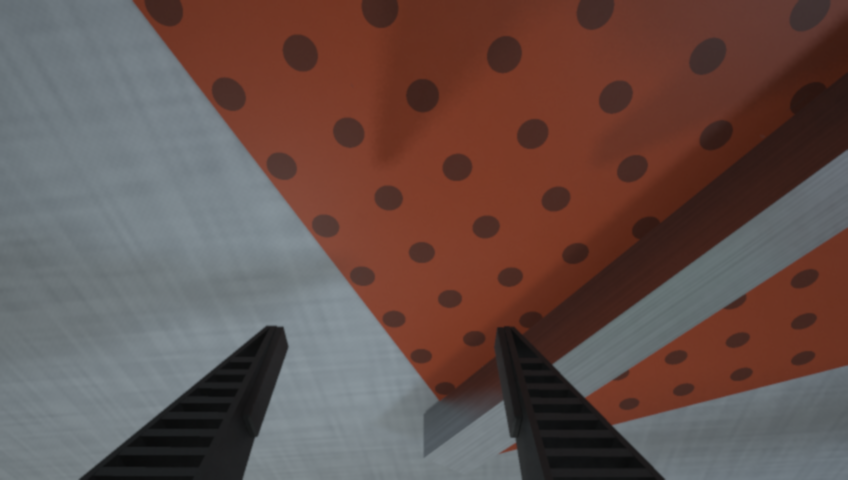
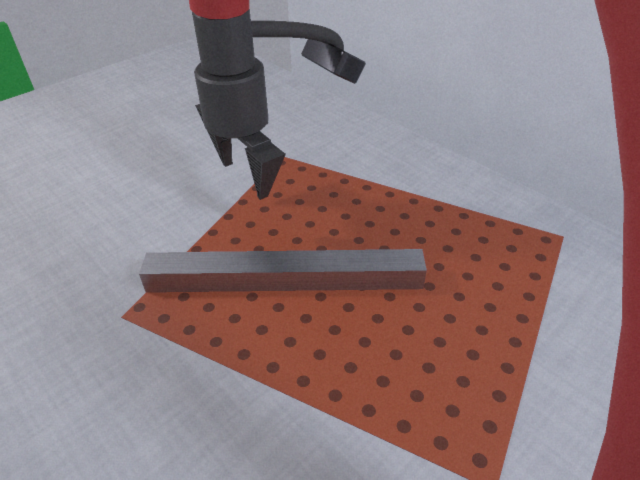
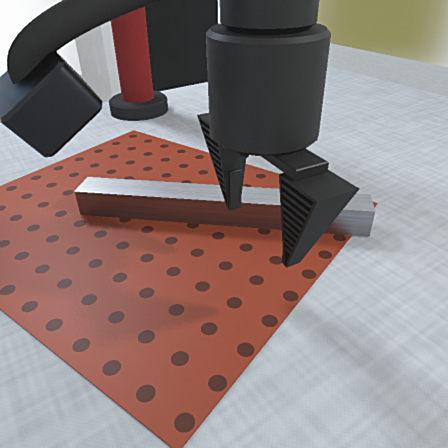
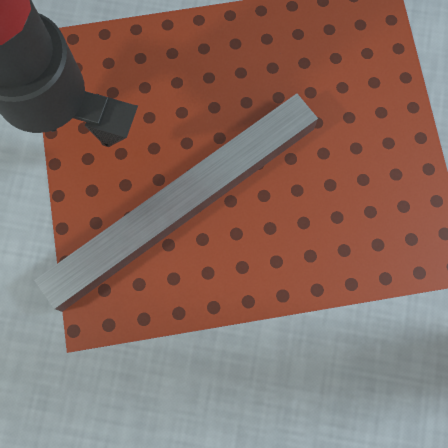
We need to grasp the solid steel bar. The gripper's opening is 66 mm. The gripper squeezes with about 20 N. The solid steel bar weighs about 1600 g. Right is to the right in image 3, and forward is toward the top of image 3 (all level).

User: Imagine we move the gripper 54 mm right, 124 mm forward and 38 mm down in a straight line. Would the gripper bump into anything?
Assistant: Yes
